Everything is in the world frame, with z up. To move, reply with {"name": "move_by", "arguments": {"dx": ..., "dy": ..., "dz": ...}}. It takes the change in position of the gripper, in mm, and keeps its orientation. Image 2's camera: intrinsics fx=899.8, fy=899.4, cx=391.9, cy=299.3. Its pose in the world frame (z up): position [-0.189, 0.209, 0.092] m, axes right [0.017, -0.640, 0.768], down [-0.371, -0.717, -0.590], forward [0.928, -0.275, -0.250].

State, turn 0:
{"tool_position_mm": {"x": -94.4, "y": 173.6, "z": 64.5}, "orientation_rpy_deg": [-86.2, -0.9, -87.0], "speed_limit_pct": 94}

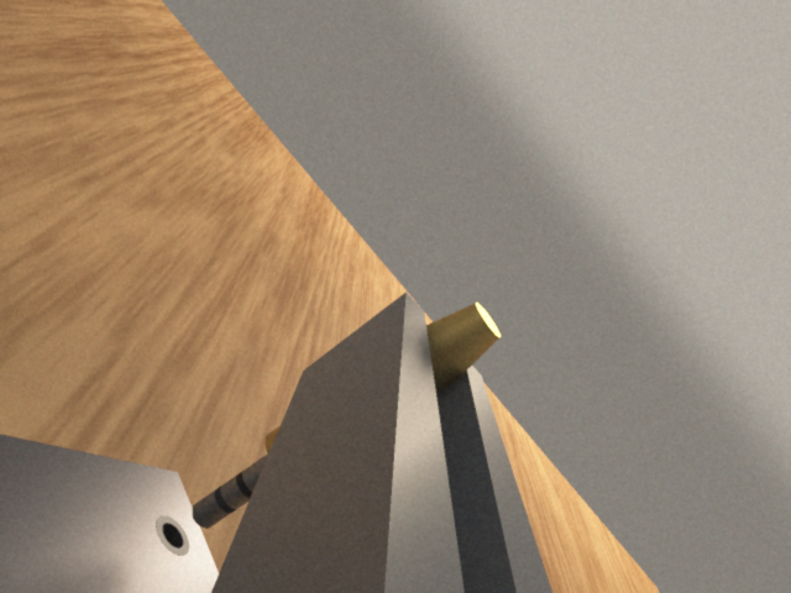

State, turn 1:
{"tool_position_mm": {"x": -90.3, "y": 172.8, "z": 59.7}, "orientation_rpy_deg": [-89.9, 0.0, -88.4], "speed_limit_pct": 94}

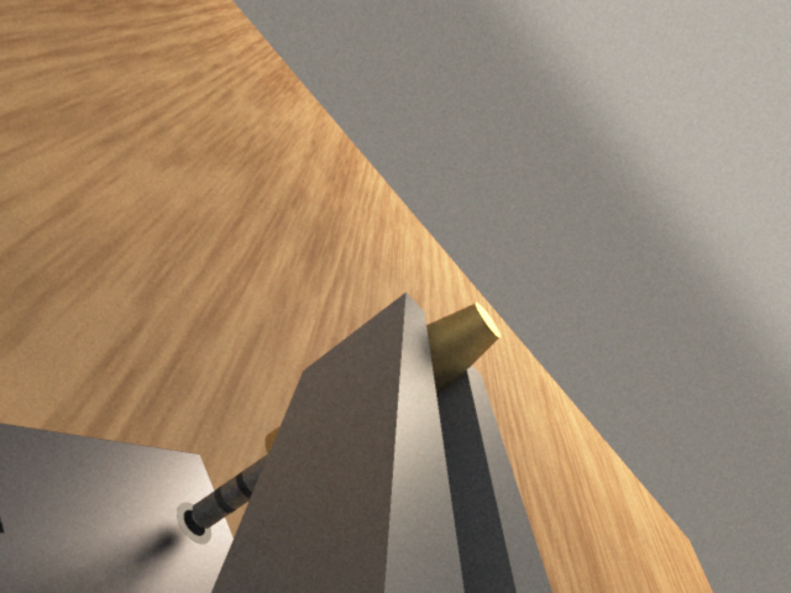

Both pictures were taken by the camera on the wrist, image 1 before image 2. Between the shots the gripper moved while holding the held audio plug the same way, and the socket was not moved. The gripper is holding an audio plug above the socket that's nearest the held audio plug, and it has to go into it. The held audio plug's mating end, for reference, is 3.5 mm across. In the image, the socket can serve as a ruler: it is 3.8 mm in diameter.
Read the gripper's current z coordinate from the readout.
59.7 mm

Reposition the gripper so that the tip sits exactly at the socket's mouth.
{"name": "move_by", "arguments": {"dx": 1.1, "dy": -0.5, "dz": -1.7}}
